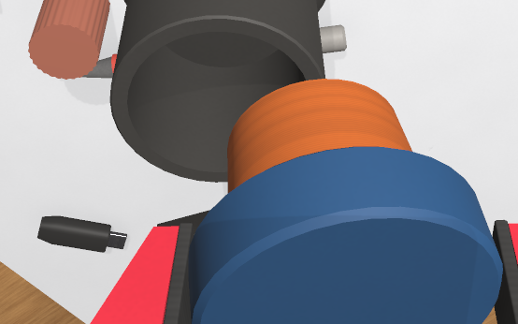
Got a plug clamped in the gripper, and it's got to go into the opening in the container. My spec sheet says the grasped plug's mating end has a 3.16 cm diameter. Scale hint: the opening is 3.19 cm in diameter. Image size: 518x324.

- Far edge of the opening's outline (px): [224, 172]
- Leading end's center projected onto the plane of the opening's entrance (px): [310, 103]
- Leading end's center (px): [314, 143]
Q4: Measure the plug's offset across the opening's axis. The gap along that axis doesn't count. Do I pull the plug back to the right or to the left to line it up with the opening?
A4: left
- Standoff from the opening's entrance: 10 mm
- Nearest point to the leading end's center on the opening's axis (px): [218, 146]
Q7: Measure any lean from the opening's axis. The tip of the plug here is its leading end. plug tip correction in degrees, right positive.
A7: 6
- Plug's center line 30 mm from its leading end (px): [348, 297]
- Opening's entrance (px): [220, 106]
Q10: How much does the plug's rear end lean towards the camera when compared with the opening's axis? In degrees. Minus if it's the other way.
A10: -5
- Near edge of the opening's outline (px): [214, 31]
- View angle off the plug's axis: 48°
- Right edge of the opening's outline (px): [310, 103]
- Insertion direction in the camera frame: [-0.08, -0.58, 0.81]
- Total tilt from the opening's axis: 7°
